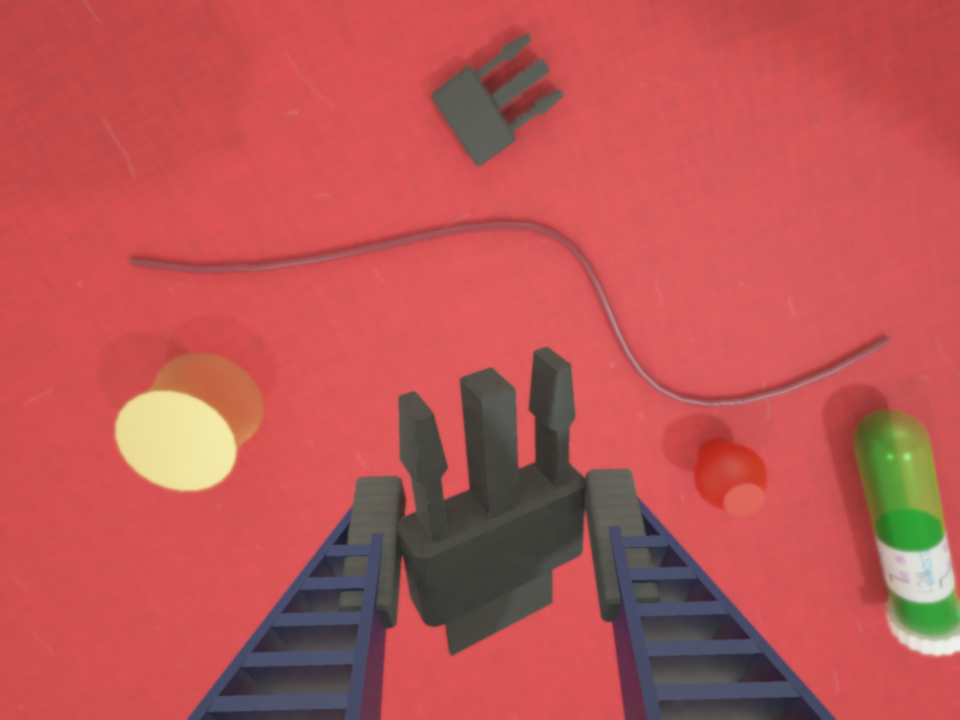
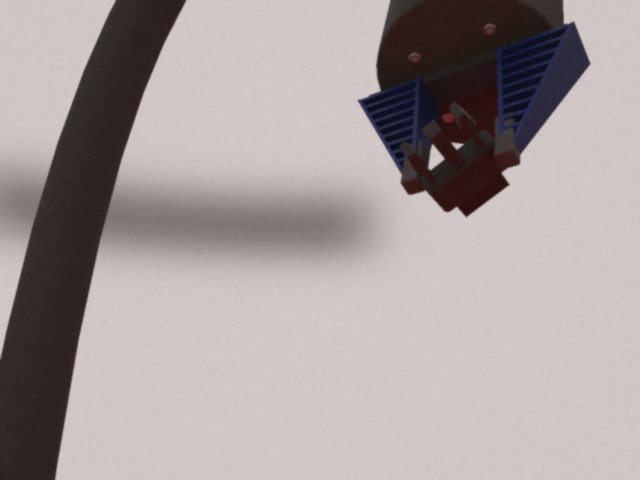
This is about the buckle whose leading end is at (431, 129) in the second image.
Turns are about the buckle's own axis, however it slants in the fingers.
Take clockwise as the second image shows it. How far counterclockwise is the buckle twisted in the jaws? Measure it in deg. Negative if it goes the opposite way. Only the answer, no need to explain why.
28.0
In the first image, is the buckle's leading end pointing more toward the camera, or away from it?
toward
